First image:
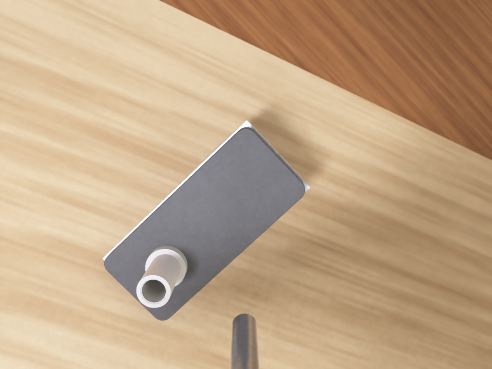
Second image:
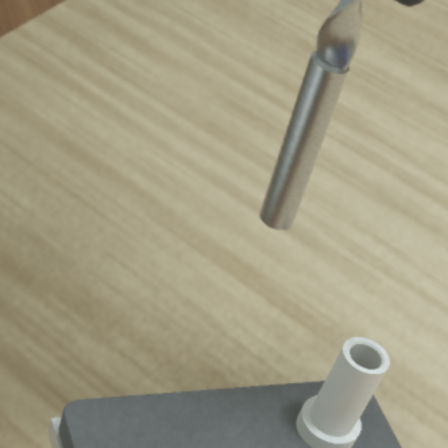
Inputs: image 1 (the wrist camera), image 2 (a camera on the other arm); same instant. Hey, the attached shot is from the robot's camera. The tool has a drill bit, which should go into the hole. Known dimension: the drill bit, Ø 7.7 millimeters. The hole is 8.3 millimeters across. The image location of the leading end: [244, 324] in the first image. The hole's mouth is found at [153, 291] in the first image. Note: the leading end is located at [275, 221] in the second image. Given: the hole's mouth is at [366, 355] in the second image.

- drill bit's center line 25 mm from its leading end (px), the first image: [244, 361]
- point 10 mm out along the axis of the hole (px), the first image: [147, 302]
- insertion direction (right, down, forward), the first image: [0.03, -0.18, 0.98]
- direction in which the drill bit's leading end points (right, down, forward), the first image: [0.00, -0.13, 0.99]
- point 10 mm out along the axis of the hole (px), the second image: [382, 326]
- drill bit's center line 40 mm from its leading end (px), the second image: [329, 64]
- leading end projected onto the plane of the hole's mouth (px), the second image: [250, 284]
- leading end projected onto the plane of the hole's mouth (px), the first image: [246, 300]

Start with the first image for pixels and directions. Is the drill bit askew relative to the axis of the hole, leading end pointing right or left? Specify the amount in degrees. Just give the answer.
left, 1°

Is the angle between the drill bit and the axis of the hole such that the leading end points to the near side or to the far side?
far side

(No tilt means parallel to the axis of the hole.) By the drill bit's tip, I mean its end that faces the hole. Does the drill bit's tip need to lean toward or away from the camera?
It needs to lean toward the camera.

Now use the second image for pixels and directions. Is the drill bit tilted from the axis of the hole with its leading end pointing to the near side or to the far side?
far side

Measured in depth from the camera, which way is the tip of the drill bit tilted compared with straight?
Away from the camera
